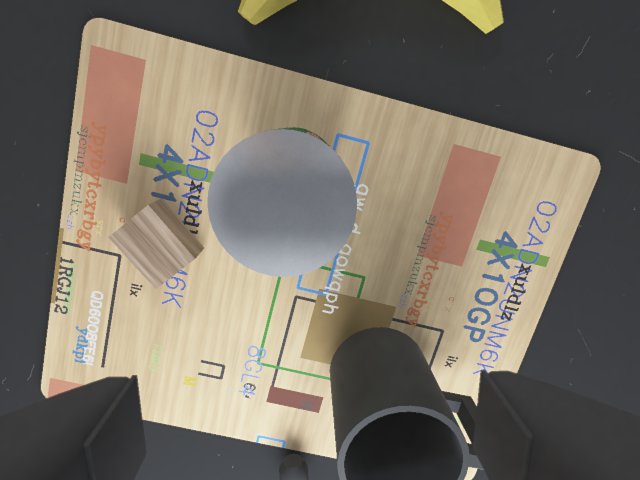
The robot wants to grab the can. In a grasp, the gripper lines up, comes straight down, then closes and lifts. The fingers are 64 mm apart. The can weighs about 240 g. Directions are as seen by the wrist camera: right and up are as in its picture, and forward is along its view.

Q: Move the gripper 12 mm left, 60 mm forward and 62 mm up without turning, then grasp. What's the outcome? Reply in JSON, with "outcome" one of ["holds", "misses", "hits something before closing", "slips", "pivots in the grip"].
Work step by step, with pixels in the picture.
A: Open fingertips: [179, 151] and [374, 151]
Their height above the table: 141 mm
Way in: clear.
Between the pads: nothing. They close 7 mm short of it.
Answer: {"outcome": "misses"}

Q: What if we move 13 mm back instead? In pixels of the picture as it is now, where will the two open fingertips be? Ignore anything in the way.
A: [110, 446] and [503, 439]

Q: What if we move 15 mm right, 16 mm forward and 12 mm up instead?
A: [237, 332] and [515, 329]

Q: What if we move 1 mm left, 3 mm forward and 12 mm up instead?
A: [145, 345] and [466, 341]

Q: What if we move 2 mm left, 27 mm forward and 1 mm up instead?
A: [177, 367] and [431, 364]

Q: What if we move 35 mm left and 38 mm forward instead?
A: [71, 360] and [303, 357]

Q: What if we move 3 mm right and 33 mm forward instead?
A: [204, 366] and [444, 363]

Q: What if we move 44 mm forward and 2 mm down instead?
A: [203, 360] and [422, 357]
